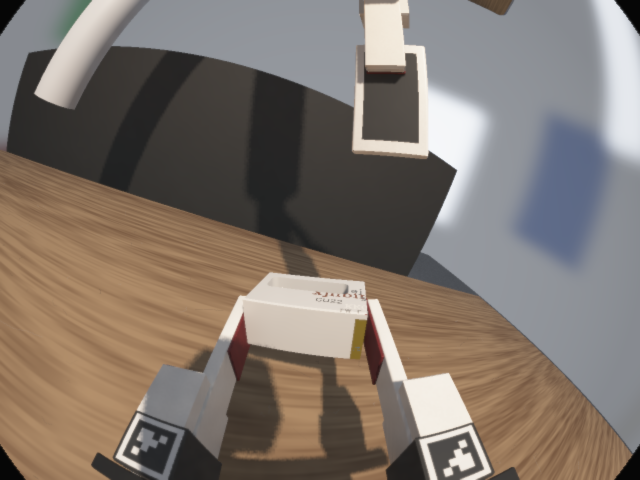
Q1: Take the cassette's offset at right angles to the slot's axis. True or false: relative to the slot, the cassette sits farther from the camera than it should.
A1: True
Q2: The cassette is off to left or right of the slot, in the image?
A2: Right
